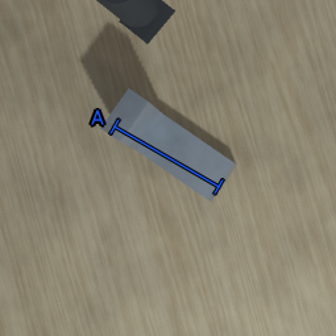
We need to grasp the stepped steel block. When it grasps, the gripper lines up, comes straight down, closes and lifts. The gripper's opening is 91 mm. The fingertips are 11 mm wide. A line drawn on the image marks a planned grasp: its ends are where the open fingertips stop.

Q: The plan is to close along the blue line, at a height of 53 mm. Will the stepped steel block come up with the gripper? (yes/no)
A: no
